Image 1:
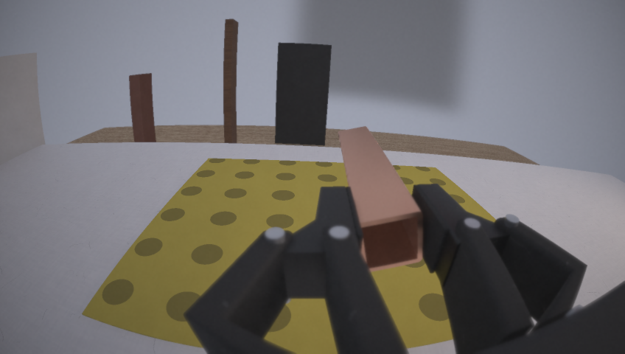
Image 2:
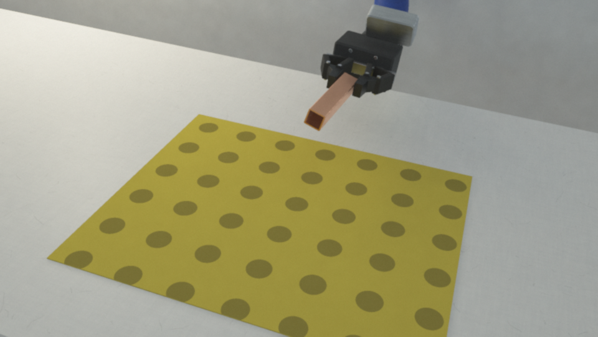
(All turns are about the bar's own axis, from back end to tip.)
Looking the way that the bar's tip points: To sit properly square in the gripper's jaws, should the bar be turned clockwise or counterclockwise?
clockwise
